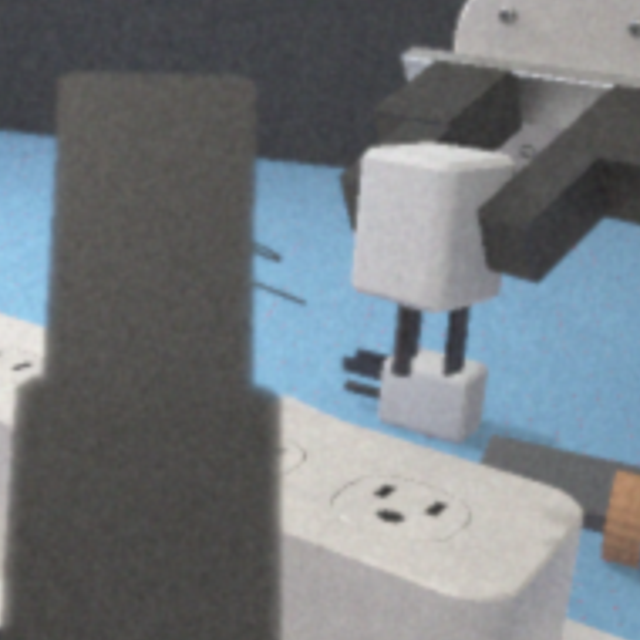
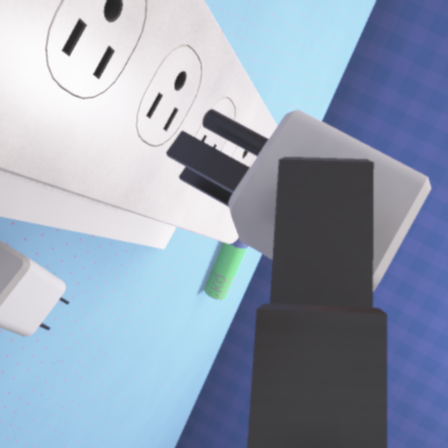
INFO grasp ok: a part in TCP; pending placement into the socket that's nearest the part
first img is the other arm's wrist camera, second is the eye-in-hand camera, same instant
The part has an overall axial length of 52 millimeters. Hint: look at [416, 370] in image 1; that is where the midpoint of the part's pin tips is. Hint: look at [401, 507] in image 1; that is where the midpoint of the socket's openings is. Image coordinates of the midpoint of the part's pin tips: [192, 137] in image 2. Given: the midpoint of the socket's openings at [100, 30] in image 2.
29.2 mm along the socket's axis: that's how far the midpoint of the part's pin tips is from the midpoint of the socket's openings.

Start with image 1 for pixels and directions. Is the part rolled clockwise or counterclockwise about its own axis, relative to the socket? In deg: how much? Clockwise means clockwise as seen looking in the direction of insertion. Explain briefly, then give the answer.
Across its tip, its midline runs from [391, 362] to [442, 379]
Matched to the socket, that would run from [388, 363] to [445, 377]
So it's rolled about 13° clockwise
Answer: clockwise, 13°

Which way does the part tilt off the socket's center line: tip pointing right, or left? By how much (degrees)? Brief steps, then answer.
Tip at [416, 370]
50 mm back along its center line: [438, 159]
If it were straight, that would be at [443, 160]
The difference has a component of 4.9 px left
At about 4.64 px/mm, that's 4.9 / 4.64 = 1.1 mm
Its tail end leans asin(1.1 / 50) = 1° that way, so its tip points right
Answer: right, 1°

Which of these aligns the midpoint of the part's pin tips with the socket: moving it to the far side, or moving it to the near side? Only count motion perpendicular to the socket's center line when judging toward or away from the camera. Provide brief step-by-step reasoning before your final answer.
Image 1: tip at [416, 370], socket at [401, 507]
Image 2: tip at [192, 137], socket at [100, 30]
Let g be the gap along the axis, d the offset away from image 1's camera, and s the offset to the right in image 1
s ≈ -0.6 mm
In image 1 it looks 31.6 mm out along the axis: 0.9 g + 0.43 d = 31.6
In image 2 it looks 11.9 mm across the axis (down is positive): 0.99 d + 0.16 s = 11.9
Solving: g = 29.3 mm, d = 12.1 mm
Answer: near side

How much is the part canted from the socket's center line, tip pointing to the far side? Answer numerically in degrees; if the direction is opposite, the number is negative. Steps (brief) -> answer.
If it were straight, the part would be seen about 71° from end-on
It's seen about 72° from end-on
Its tail end leans 72 - 71 = 1° to the far side, so its tip points to the near side
Answer: -1
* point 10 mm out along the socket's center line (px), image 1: [406, 467]
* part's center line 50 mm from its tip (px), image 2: [389, 245]
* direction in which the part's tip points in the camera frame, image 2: [-0.86, -0.49, 0.13]
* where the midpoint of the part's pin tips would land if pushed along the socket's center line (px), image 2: [88, 82]
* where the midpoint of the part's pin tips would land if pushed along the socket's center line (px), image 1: [401, 484]

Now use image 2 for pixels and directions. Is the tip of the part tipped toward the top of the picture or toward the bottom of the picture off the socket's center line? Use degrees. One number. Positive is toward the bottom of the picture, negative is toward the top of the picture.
-1

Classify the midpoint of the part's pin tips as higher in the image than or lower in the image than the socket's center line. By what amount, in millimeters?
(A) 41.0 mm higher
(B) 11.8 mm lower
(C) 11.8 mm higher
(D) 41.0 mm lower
B

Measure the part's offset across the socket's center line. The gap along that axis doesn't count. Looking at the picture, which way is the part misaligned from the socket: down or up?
Down
